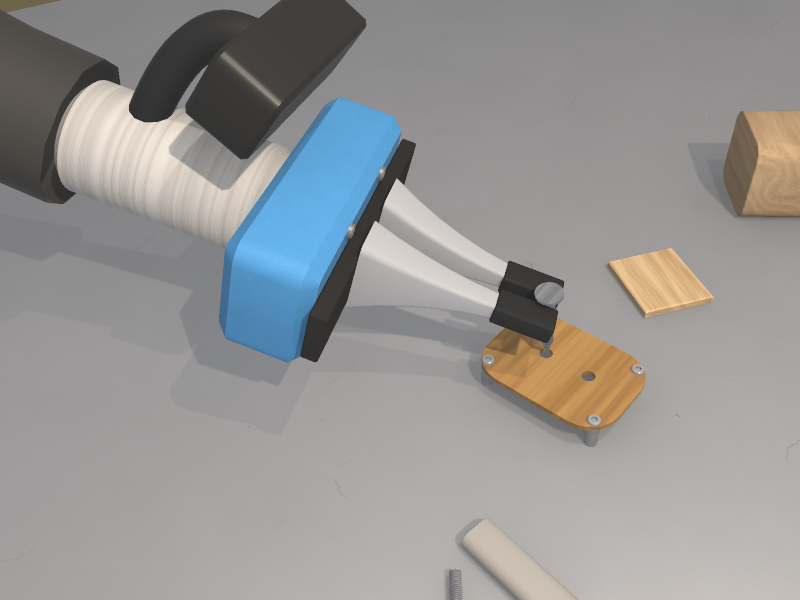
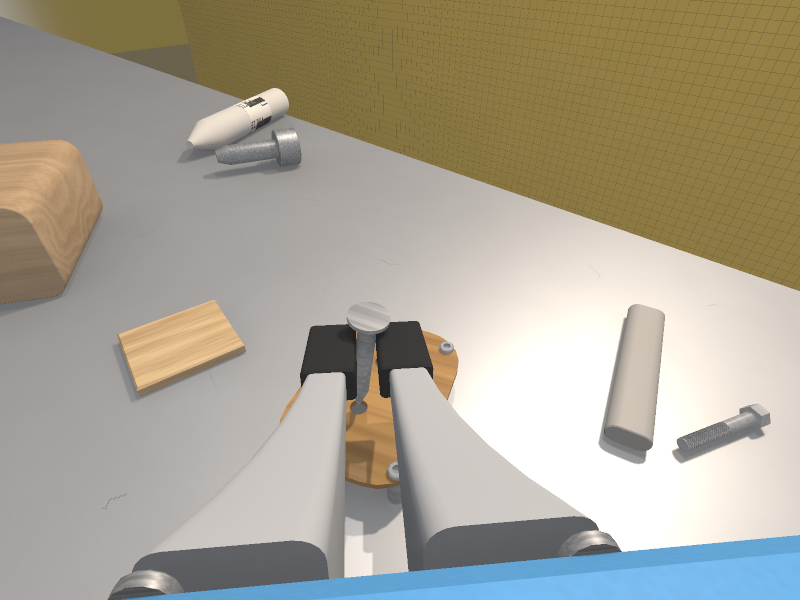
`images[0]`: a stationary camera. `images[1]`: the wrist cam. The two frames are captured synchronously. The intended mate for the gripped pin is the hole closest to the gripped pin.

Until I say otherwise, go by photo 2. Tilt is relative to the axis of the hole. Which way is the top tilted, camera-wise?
Toward the camera.

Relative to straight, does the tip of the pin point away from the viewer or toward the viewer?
away

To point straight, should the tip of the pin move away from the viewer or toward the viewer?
toward

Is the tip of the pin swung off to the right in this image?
No.
